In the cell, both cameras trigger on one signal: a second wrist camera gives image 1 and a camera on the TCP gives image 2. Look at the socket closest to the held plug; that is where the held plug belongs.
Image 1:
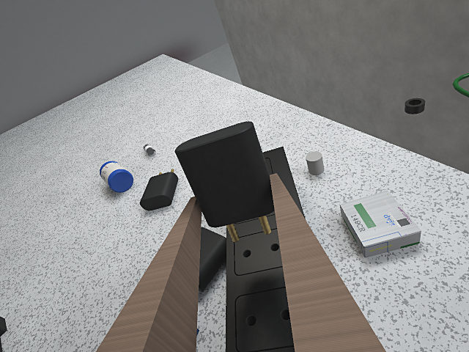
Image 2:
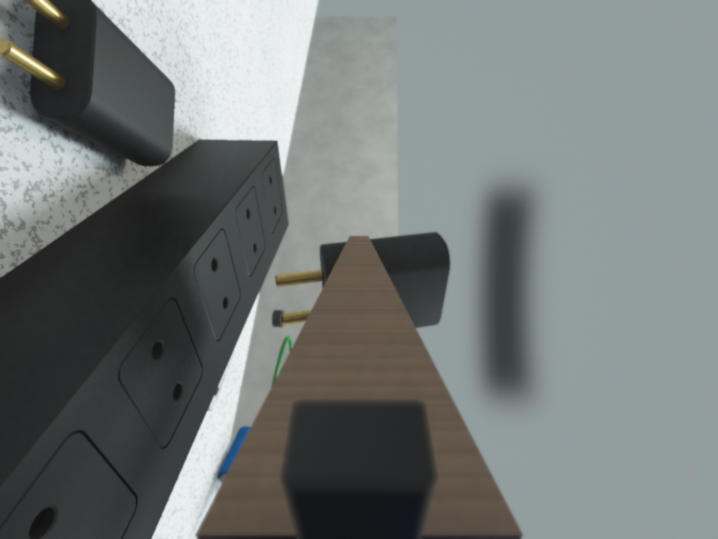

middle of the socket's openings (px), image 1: (260, 250)
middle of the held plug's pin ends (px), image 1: (251, 236)
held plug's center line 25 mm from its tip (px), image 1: (237, 199)
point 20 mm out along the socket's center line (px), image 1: (251, 231)
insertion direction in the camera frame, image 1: [0.34, 0.73, 0.59]
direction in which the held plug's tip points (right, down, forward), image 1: [0.33, 0.87, 0.37]
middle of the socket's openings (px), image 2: (220, 284)
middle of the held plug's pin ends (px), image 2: (279, 301)
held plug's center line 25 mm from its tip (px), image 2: (345, 292)
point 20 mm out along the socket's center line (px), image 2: (271, 286)
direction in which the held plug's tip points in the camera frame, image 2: [-0.98, 0.12, -0.17]
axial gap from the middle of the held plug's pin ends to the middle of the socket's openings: 25 mm
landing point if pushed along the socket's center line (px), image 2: (214, 298)
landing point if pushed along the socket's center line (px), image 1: (263, 259)
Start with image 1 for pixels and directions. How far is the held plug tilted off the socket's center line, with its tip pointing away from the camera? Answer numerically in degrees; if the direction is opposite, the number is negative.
-14.5
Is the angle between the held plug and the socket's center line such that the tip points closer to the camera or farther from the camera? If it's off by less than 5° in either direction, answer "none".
closer
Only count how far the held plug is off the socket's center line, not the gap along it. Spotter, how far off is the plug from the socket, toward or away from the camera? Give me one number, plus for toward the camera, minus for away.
+7 mm
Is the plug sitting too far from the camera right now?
No
